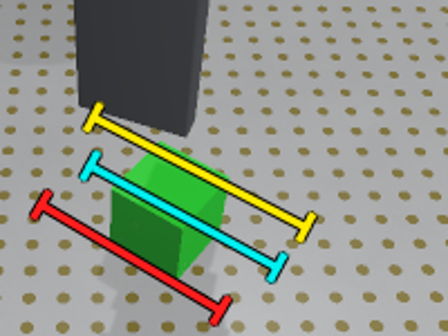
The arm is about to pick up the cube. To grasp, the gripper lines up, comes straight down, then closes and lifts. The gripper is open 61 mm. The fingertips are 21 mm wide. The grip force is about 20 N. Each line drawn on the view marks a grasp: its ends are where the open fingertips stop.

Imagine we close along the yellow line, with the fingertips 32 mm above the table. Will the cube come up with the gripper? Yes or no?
No
